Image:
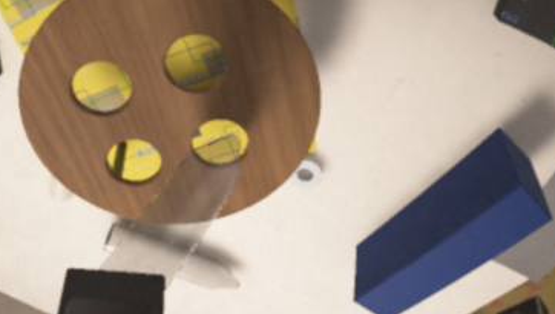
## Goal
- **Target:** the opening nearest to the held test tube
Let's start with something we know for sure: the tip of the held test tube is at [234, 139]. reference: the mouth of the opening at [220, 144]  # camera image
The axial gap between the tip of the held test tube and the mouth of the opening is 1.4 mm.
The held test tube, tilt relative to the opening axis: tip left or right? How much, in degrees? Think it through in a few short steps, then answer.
Tip at [234, 139]
50 mm back along its center line: [158, 243]
If it were straight, that would be at [249, 241]
The difference has a component of 92.8 px left
At about 3.58 px/mm, that's 92.8 / 3.58 = 25.9 mm
Its back end leans asin(25.9 / 50) = 31° that way, so its tip points right
Answer: 31° right

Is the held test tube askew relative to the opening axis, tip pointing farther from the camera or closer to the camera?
Closer

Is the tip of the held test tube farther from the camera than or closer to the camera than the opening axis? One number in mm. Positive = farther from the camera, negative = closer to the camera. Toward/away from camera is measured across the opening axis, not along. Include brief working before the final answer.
Tip at [234, 139], opening at [220, 144]
Gap along the axis ≈ 1.4 mm
Pushed straight in, it lands at [234, 137]
Its miss has a component of 6.0 px closer to the camera
Scale that way ≈ 2.38 px/mm
Offset = 6.0 / 2.38 = 2.5 mm
Answer: -2.5

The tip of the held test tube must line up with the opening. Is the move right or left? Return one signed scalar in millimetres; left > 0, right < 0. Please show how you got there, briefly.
Tip at [234, 139], opening at [220, 144]
Gap along the axis ≈ 1.4 mm
Pushed straight in, it lands at [234, 137]
Its miss has a component of 14.5 px right
Scale that way ≈ 2.86 px/mm
Offset = 14.5 / 2.86 = 5.1 mm
Answer: 5.1

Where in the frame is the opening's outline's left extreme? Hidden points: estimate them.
[192, 148]

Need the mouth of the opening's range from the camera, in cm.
16.7 cm

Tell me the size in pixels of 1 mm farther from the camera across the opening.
2.4
